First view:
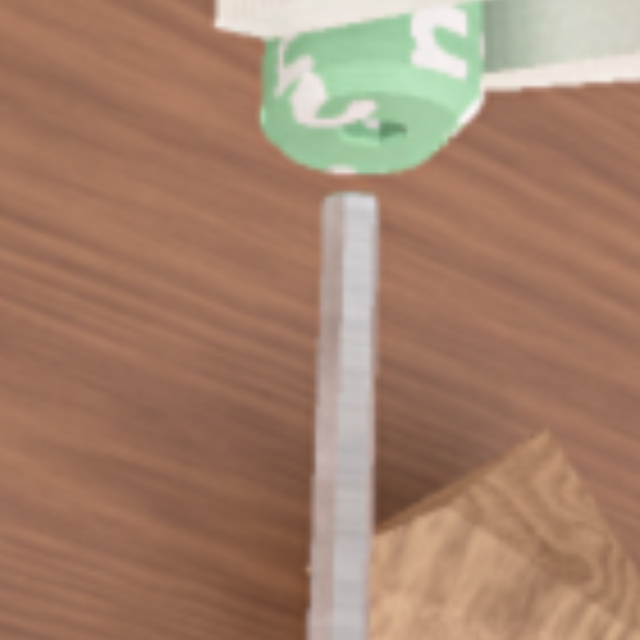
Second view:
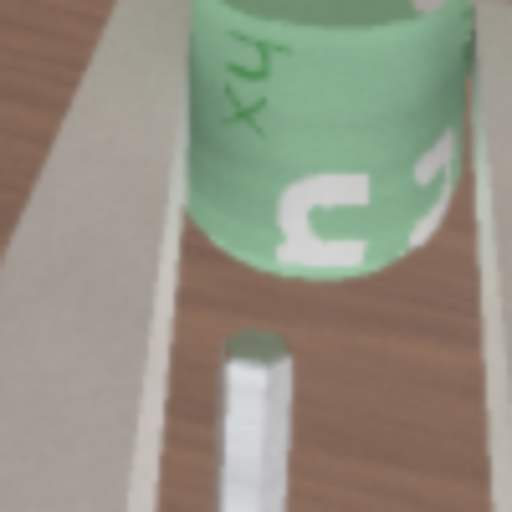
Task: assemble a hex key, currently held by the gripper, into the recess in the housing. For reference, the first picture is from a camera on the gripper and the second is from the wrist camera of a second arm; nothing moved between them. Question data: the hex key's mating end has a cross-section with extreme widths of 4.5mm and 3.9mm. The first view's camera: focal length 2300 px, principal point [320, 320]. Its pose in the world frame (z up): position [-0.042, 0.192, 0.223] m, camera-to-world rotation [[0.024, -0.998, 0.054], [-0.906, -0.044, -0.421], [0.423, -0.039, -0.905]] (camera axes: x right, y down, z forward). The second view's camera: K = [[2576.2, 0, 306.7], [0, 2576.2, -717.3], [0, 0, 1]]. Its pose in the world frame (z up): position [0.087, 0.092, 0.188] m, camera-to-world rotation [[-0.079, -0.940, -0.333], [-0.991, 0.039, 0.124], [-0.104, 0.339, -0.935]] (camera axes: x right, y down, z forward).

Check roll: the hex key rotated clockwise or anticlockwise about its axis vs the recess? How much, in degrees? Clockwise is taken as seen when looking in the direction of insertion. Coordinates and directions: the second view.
Can't tell exactly from this view: somewhere between 10.0° clockwise and 21.0° anticlockwise. A closer look or another angle would help.
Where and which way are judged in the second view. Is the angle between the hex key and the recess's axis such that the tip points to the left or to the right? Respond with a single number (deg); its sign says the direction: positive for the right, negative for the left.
-0.2
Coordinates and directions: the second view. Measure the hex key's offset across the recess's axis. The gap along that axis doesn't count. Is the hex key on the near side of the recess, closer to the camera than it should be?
Yes
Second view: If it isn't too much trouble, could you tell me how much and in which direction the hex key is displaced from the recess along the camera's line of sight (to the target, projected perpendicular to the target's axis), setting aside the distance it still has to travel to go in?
3.2 mm toward the camera
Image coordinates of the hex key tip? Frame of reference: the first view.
[352, 200]
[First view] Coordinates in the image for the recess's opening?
[371, 132]
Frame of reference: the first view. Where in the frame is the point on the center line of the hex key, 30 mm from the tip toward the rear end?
[340, 591]
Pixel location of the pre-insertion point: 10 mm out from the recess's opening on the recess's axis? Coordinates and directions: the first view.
[368, 253]
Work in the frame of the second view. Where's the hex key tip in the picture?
[256, 345]
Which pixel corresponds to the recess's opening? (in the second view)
[322, 207]
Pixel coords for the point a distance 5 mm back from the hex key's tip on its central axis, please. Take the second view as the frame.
[252, 422]
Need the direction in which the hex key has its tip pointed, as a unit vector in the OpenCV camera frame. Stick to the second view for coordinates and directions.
[0.05, -0.99, -0.14]
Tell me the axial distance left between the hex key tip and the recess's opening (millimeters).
7.3 mm
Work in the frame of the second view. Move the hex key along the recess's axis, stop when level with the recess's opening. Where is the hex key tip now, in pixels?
[262, 230]
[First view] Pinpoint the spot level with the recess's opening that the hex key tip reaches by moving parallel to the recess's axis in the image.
[354, 110]
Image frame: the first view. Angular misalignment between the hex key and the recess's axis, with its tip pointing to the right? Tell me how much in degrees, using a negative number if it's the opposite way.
0.0
